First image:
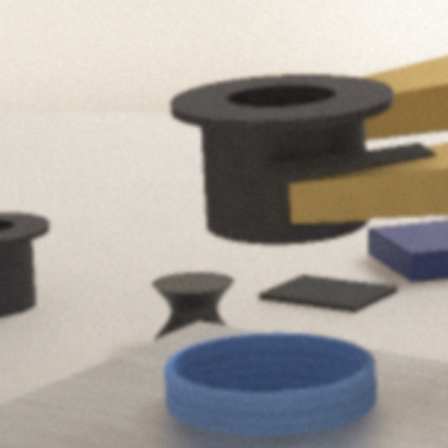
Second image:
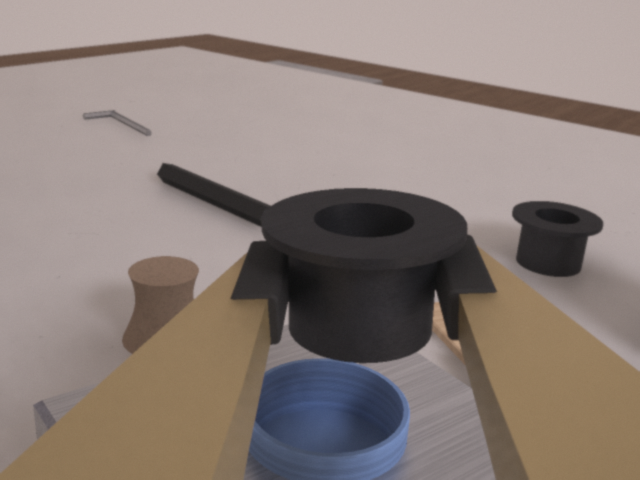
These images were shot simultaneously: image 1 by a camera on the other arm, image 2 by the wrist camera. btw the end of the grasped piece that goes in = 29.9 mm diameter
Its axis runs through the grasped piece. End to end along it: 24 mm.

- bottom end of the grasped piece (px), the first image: (287, 222)
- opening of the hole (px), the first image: (269, 361)
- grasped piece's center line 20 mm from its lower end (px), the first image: (281, 116)
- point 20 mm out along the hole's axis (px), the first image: (264, 254)
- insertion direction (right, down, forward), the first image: [0.06, 0.98, 0.17]
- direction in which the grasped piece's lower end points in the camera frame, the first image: [0.07, 0.97, 0.22]
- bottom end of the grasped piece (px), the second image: (359, 325)
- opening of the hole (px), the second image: (326, 402)
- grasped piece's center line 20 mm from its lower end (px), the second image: (363, 236)
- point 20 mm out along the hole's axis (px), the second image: (332, 326)
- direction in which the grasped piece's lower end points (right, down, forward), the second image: [-0.01, 0.93, 0.37]
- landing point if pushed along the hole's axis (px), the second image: (351, 421)
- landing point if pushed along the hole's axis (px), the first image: (292, 349)
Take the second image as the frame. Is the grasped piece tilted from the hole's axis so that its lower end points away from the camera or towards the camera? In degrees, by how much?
towards, 1°
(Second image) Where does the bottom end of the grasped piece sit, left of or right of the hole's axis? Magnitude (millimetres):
right, 5.9 mm
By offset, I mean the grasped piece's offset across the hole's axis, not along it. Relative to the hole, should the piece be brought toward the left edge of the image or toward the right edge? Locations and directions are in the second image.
It should be brought toward the left edge.
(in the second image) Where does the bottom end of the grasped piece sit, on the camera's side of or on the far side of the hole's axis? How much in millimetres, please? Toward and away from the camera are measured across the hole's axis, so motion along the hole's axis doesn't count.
camera's side, 6.0 mm
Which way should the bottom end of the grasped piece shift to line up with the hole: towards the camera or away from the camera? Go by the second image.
away
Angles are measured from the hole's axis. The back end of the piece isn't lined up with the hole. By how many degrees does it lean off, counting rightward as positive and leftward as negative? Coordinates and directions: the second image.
-3°
